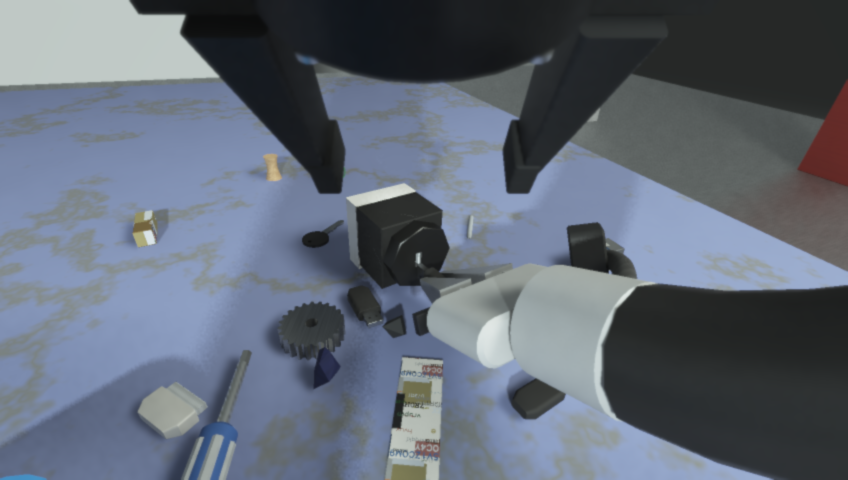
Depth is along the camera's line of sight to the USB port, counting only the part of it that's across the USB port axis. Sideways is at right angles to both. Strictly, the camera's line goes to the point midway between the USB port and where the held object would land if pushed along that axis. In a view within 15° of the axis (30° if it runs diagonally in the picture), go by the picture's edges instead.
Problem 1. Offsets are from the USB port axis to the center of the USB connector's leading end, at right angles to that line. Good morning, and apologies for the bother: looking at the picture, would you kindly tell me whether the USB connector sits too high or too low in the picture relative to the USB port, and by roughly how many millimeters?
Too low, by 6 mm

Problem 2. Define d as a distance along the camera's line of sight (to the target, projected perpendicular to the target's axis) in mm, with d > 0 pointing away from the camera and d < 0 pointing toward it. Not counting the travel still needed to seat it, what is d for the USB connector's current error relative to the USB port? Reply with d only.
7

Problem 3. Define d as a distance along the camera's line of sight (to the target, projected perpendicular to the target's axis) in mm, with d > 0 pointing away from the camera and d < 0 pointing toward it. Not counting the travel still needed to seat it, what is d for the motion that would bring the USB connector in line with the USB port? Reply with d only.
-7

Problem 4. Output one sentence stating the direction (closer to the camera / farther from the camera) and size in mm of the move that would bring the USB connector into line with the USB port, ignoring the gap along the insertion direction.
Move it 7 mm closer to the camera.
